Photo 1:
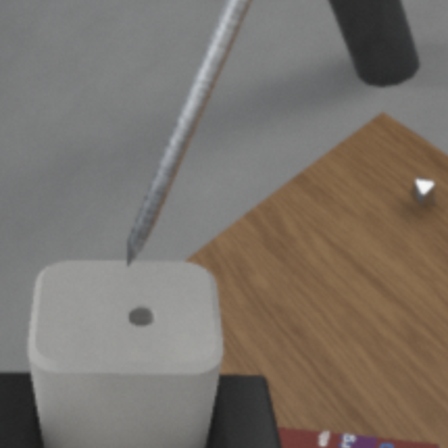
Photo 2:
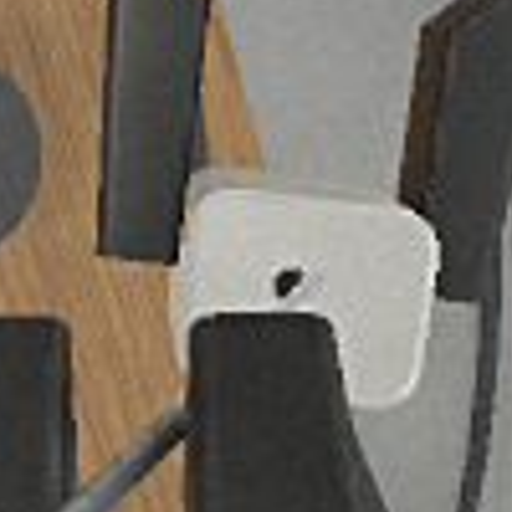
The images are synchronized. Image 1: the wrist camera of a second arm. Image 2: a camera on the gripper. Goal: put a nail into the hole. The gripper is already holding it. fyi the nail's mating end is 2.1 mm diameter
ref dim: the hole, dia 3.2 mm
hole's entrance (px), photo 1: (141, 315)
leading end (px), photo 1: (127, 265)
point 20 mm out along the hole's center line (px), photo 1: (145, 185)
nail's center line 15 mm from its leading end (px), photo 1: (175, 149)
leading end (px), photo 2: (326, 274)
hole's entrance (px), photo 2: (289, 284)
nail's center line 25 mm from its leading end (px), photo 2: (258, 341)
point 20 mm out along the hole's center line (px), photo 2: (312, 319)
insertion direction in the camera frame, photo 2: [0.00, -0.24, 0.97]
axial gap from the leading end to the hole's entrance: 11 mm
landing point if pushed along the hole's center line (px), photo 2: (312, 257)
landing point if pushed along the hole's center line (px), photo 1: (127, 332)

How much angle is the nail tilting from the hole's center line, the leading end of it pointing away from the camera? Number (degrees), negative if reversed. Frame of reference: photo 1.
-7

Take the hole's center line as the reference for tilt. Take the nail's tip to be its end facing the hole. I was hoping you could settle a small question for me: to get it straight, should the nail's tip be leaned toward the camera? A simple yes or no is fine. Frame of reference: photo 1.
No

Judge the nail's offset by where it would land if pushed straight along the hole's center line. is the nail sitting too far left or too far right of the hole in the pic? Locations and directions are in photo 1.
too far left

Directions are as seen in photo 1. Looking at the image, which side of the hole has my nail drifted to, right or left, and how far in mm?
Left, 2 mm

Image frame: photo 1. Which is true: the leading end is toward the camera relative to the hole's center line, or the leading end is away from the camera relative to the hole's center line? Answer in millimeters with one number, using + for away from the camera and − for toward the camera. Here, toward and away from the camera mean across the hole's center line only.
-3

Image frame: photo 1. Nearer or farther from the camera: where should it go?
farther

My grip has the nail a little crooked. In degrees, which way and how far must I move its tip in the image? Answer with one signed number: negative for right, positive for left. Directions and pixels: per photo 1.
-17°

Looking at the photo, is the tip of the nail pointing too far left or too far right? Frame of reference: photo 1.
It's pointing too far left.

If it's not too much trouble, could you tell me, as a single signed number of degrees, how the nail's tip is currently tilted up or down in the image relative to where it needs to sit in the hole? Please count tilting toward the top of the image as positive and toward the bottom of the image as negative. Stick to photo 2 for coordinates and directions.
+4°

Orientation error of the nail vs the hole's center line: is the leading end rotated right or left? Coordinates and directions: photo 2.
right

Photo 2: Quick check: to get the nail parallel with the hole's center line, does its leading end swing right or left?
left
